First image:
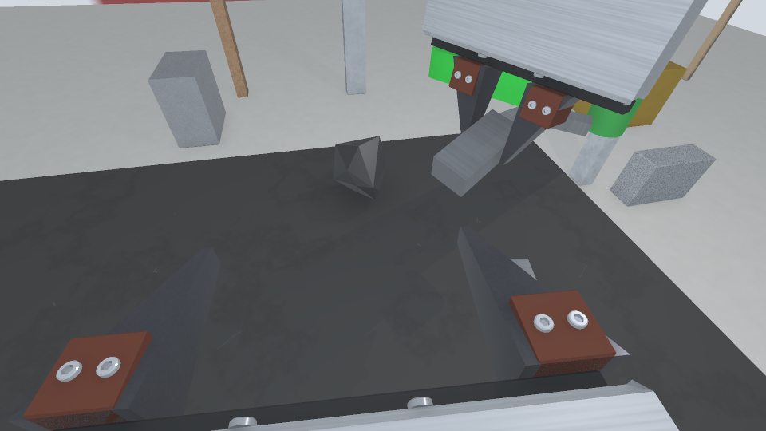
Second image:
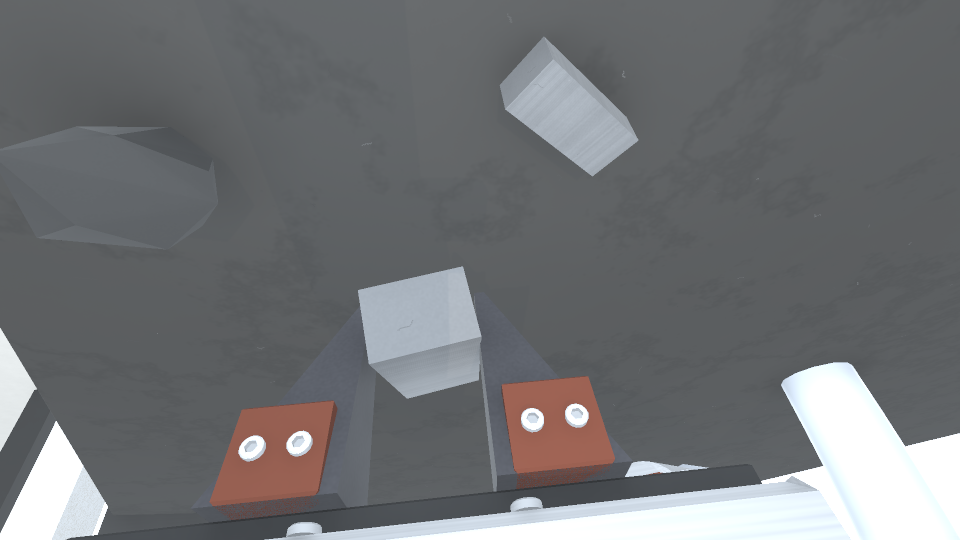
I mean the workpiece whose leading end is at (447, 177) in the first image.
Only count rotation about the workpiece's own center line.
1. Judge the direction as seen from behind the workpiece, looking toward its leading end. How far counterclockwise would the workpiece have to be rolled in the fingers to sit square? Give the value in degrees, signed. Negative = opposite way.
-9
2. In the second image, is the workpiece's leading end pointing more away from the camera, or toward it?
away
